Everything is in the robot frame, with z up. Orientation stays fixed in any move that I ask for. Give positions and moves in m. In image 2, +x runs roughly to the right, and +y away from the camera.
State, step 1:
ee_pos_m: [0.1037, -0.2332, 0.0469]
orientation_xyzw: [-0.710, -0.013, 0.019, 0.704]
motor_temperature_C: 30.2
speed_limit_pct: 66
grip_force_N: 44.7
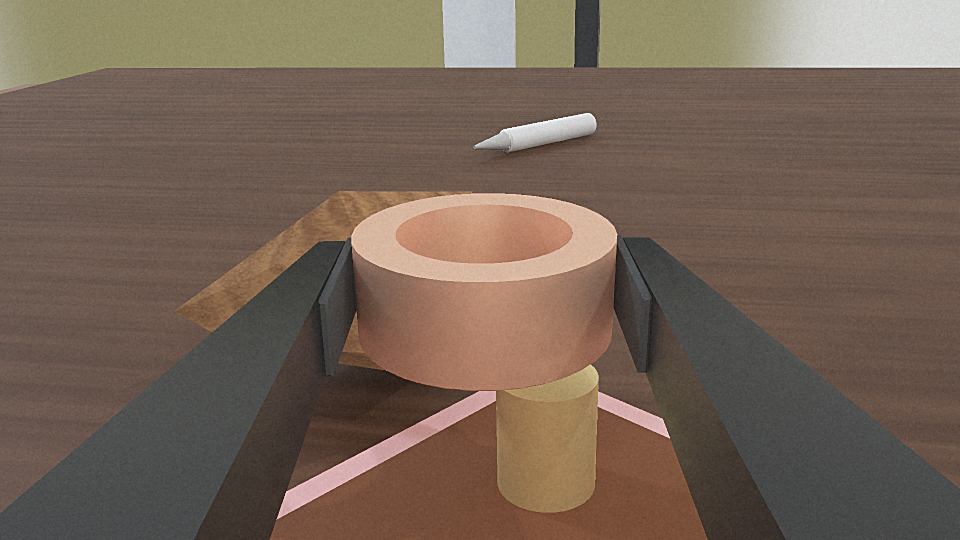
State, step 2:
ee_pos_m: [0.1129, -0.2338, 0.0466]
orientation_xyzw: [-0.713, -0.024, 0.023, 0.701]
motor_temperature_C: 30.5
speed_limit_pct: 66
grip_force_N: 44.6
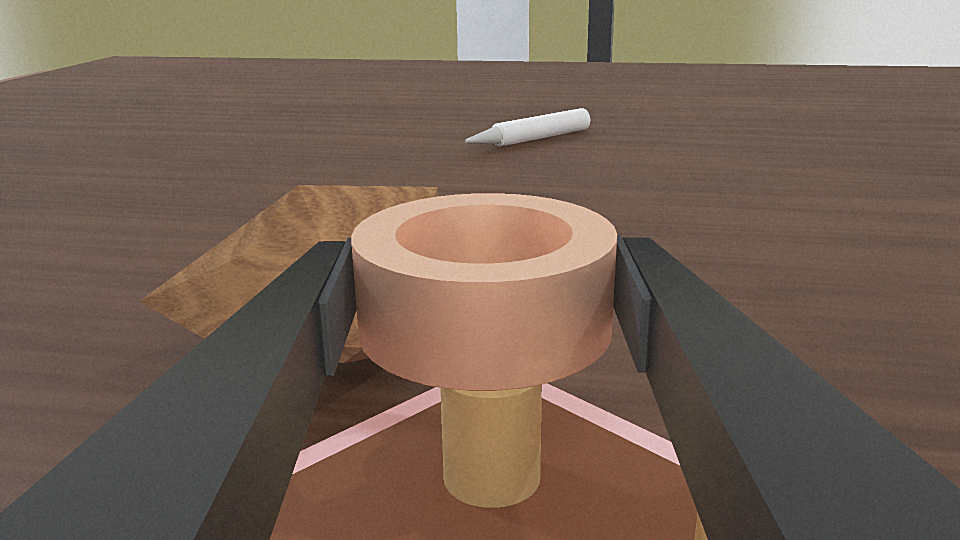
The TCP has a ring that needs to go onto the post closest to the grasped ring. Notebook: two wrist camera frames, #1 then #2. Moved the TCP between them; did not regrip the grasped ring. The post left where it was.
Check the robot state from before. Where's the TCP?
[0.1129, -0.2338, 0.0466]

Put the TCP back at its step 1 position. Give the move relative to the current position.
[-0.0092, 0.0006, 0.0003]

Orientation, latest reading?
[-0.713, -0.024, 0.023, 0.701]

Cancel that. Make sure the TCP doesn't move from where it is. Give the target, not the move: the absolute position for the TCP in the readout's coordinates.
[0.1129, -0.2338, 0.0466]

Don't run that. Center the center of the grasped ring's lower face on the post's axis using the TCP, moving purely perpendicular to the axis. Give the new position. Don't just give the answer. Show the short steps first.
Now at [0.1129, -0.2338, 0.0466]
Move by [0.0008, 0.0019, 0.0000]
x: 0.1129 + 0.0008 = 0.1137
y: -0.2338 + 0.0019 = -0.2319
z: 0.0466 + 0.0000 = 0.0466
Final answer: [0.1137, -0.2319, 0.0466]
